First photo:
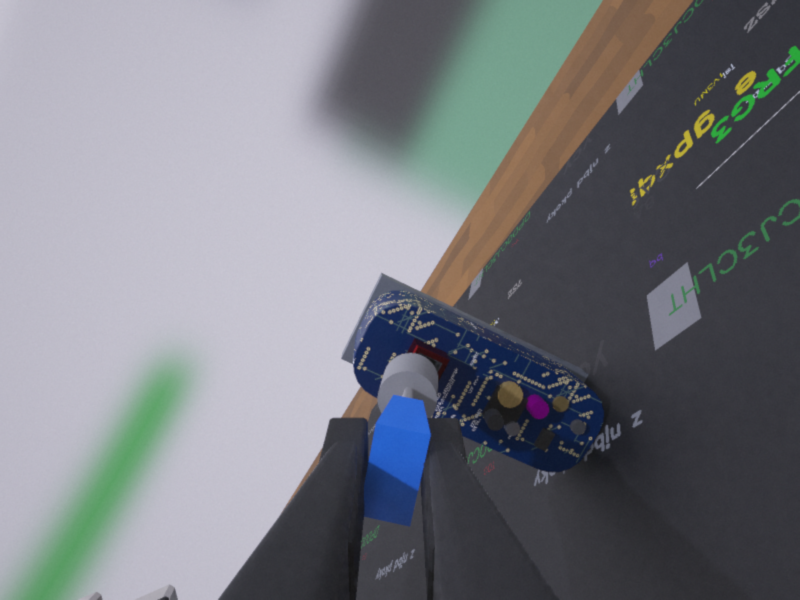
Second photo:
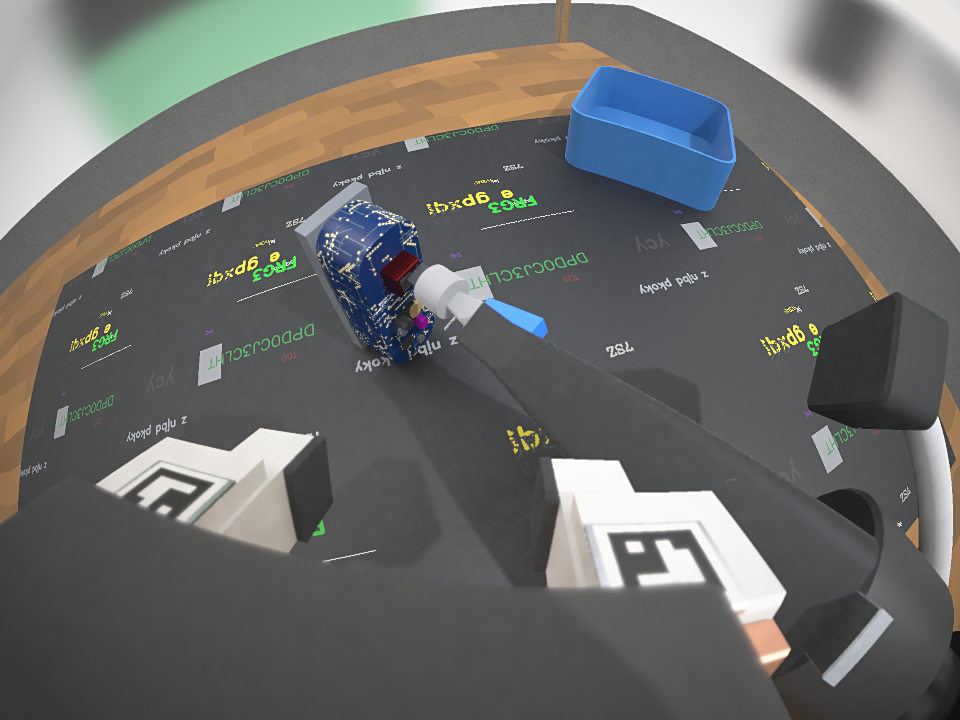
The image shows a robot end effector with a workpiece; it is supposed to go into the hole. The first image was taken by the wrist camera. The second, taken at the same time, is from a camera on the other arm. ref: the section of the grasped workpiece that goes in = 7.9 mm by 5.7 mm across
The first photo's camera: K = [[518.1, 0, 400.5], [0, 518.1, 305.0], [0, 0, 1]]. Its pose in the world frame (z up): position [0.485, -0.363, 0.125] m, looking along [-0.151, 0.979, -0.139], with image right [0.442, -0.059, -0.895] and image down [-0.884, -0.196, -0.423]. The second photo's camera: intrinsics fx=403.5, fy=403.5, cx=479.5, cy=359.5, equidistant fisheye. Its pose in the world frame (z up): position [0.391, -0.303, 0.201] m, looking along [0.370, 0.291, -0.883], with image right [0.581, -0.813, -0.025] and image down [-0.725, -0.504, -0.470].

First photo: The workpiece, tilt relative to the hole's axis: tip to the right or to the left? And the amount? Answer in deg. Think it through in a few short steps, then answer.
Tip at (412, 369)
30 mm back along its center line: (402, 425)
If it were straight, that would be at (424, 414)
The difference has a component of 23.9 px to the left
At about 4.74 px/mm, that's 23.9 / 4.74 = 5.0 mm
Its rear end leans asin(5.0 / 30) = 10° that way, so its tip points to the right
=> Right, 10°
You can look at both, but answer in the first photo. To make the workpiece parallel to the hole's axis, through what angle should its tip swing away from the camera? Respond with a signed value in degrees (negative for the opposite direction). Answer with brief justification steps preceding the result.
Tip at (412, 369)
30 mm back along its center line: (402, 425)
If it were straight, that would be at (424, 414)
The difference has a component of 5.6 px further from the camera
At about 4.42 px/mm, that's 5.6 / 4.42 = 1.3 mm
Its rear end leans asin(1.3 / 30) = 2° that way, so its tip points nearer to the camera
=> 2
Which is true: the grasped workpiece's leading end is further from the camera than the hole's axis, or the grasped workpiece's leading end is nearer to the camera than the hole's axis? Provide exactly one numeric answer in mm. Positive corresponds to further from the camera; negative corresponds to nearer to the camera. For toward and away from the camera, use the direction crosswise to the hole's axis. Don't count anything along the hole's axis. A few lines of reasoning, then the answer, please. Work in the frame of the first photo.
The first photo: tip at (412, 369), hole at (423, 372)
The second photo: tip at (417, 274), hole at (410, 278)
Let g be the gap along the axis, d the offset away from the first photo's camera, and s the offset to the right in the first photo
s ≈ -2.6 mm
In the first photo it looks -1.8 mm out along the axis: 0.34 g + 0.94 d + 0.03 s = -1.8
In the second photo it looks 1.5 mm out along the axis: 0.85 g + 0.12 d + 0.5 s = 1.5
Solving: g = 3.7 mm, d = -3.2 mm
=> -3.2
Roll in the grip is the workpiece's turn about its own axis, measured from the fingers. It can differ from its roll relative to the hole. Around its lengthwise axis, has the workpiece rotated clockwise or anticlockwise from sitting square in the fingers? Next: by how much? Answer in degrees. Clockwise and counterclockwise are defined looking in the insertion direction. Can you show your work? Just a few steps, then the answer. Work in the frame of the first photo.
Across its tip, its midline runs from (402, 366) to (423, 371)
Square in the fingers, that would run from (402, 368) to (423, 369)
So it's rolled about 10° clockwise
=> Clockwise, 10°
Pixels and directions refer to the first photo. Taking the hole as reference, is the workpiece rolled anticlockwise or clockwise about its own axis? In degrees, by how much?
Anticlockwise, 16°
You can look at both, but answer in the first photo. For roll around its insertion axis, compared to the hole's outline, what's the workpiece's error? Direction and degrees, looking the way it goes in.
Counterclockwise 16°
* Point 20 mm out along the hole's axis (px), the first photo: (432, 399)
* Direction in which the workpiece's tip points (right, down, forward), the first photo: [0.09, -0.28, 0.96]
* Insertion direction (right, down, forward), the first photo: [-0.06, -0.20, 0.98]
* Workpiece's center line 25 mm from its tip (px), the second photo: (468, 310)
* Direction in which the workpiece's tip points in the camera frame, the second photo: [-0.72, -0.55, 0.43]
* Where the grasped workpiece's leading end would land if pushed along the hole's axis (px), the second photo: (409, 270)
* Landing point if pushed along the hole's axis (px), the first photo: (411, 364)
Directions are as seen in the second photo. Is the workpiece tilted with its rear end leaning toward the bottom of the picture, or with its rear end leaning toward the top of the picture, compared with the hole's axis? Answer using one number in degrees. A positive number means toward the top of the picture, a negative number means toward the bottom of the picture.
-5
